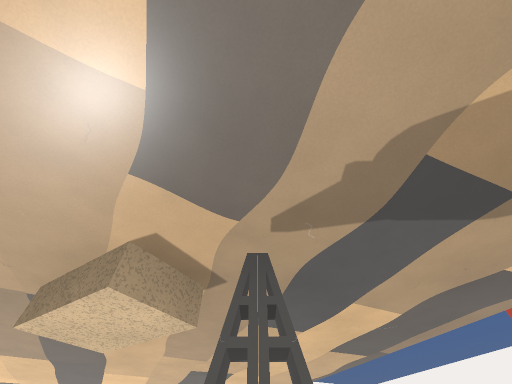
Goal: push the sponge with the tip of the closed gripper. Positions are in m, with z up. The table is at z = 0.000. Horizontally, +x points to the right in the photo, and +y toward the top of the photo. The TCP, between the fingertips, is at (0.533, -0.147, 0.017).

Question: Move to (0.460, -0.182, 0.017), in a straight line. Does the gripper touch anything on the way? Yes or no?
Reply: Yes
